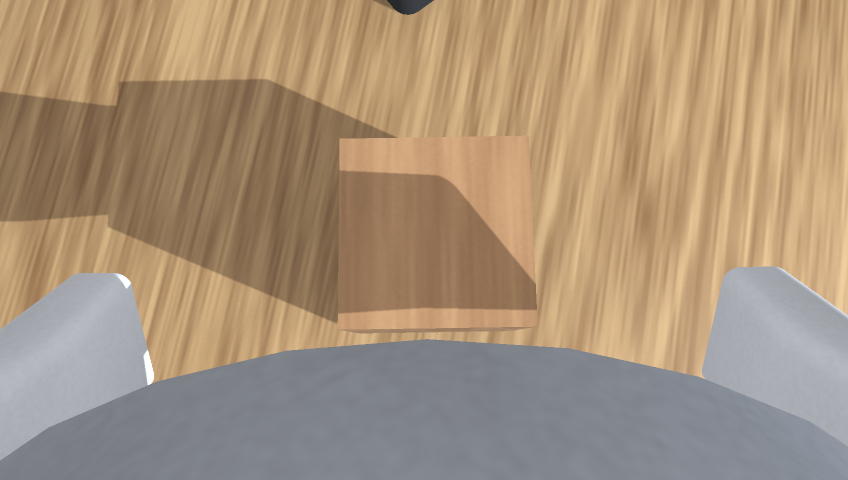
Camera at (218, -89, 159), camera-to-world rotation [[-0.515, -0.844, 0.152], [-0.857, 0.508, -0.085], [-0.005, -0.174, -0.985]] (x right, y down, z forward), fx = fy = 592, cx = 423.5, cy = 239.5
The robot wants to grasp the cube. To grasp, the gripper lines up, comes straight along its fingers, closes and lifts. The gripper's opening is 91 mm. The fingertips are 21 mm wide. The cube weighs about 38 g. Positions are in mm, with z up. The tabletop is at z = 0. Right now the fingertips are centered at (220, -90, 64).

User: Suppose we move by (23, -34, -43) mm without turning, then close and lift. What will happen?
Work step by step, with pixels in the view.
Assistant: Open fingertips: (309, 180) and (685, 176)
Their height above the table: 21 mm
Way in: clear.
The fingers overlap it by 31 mm from their tips.
Width at the pads: 40 mm
Once gripped, the pads press on it head-on.
Weight: about 38 g
Center of mass: (434, 245)
The pads can hold that.
Answer: It's held firmly, and lifts cleanly.
